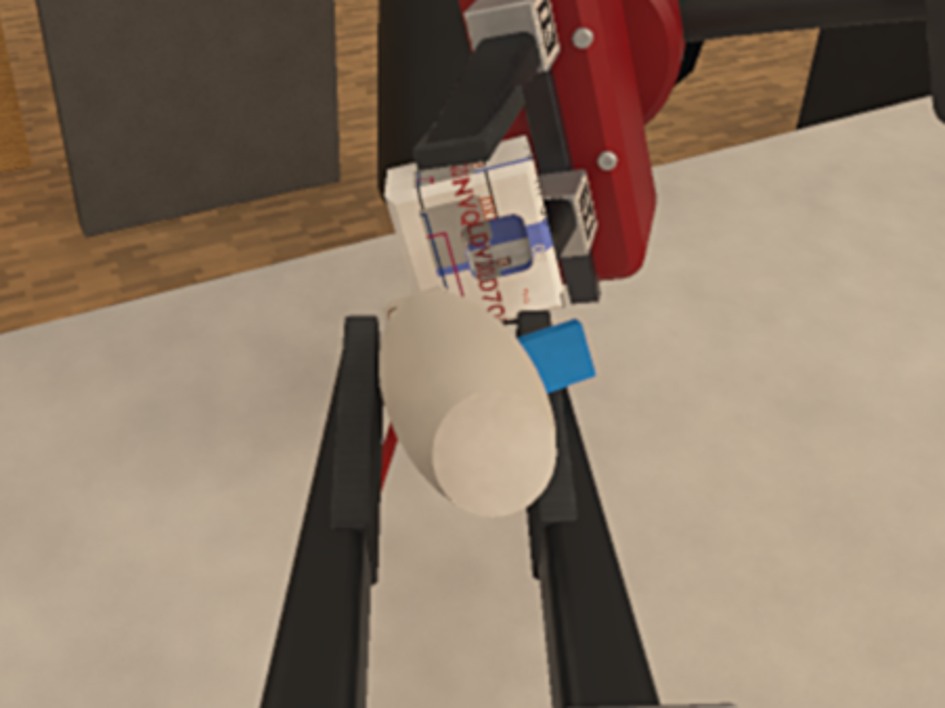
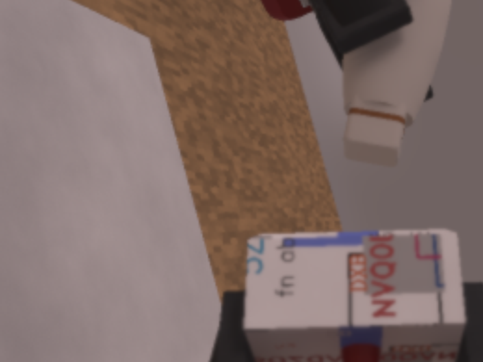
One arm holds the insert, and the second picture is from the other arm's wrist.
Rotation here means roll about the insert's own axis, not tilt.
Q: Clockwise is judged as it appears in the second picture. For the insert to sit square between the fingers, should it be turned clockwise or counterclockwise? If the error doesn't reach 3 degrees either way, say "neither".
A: counterclockwise
